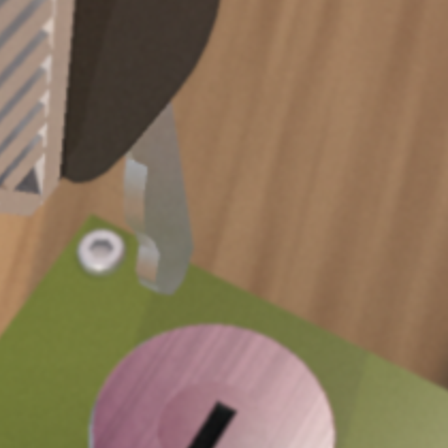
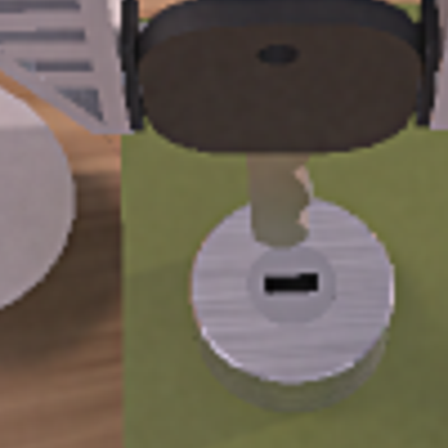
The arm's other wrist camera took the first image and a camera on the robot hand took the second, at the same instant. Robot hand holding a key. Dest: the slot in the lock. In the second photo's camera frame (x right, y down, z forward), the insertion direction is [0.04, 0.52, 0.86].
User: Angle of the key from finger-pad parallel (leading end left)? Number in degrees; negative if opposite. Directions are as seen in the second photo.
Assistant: -1
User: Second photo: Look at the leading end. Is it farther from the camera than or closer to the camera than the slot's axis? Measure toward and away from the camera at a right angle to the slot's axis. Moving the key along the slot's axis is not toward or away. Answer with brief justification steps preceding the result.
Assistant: The second photo: leading end at (282, 238), slot at (291, 284)
The first photo: leading end at (168, 282), slot at (211, 431)
Let g be the gap along the axis, d the offset away from the second photo's camera, and s the offset to the right in the second photo
s ≈ -1.4 mm
In the second photo it looks 5.9 mm out along the axis: 0.42 g + 0.91 d + 0.01 s = 5.9
In the first photo it looks 16.5 mm out along the axis: 0.43 g - 0.53 d - 0.73 s = 16.5
Solving: g = 28.0 mm, d = -6.4 mm
Final answer: closer
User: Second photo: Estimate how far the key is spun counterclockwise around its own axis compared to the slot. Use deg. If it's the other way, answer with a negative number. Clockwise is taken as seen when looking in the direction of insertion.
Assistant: -3
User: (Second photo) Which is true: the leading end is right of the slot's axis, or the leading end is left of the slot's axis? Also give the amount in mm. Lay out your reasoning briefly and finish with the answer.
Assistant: Leading end at (282, 238), slot at (291, 284)
Gap along the axis ≈ 28.1 mm
Pushed straight in, it lands at (282, 323)
Its miss has a component of 9.1 px left
Scale that way ≈ 6.66 px/mm
Offset = 9.1 / 6.66 = 1.4 mm
Final answer: left, 1.4 mm
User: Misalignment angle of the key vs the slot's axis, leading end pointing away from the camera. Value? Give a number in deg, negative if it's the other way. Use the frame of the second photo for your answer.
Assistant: 5
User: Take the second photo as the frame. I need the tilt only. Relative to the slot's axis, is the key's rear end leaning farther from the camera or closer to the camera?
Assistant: closer
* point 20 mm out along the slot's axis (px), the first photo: (209, 354)
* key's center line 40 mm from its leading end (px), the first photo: (125, 42)
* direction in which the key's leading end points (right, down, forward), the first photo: [0.15, 0.66, 0.74]
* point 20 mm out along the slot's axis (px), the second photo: (292, 223)
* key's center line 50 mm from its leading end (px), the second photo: (278, 48)
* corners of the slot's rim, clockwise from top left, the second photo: (264, 276), (317, 273), (319, 291), (265, 295)
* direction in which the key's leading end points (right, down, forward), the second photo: [0.05, 0.44, 0.90]
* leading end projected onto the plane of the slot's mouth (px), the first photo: (176, 396)
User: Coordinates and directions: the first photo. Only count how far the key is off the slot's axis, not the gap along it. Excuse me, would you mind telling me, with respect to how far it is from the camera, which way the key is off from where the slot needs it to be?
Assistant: Too far from the camera
